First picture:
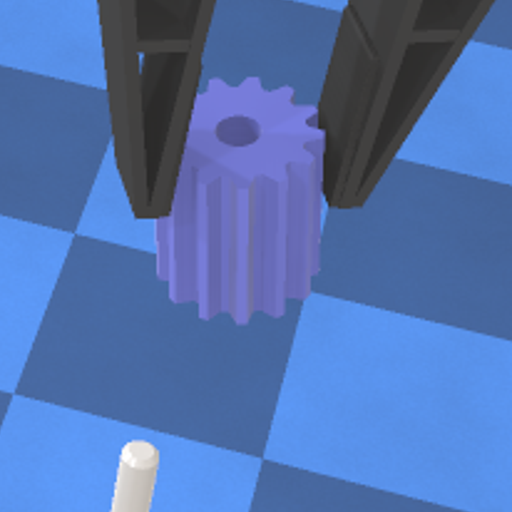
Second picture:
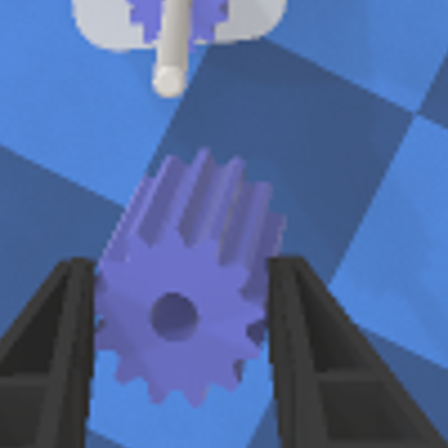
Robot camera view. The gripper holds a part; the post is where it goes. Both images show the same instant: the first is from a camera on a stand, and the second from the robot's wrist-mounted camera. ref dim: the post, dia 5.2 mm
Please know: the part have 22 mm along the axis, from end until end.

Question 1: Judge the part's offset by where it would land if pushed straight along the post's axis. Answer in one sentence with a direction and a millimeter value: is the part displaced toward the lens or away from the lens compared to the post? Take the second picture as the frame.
It is displaced 4.4 mm away from the lens.
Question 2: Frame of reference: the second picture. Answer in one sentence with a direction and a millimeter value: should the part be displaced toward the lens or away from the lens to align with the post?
It should be displaced 4.4 mm toward the lens.
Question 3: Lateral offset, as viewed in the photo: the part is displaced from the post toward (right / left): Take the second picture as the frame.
Right
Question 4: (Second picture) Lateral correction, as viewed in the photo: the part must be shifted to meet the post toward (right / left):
Left
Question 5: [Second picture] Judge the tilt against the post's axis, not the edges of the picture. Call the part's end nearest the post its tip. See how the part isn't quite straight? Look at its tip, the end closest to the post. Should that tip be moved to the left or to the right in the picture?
Left
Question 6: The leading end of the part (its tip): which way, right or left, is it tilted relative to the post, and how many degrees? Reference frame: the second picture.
Right, 9°
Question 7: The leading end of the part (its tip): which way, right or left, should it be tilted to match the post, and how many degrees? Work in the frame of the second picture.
Left, 9°
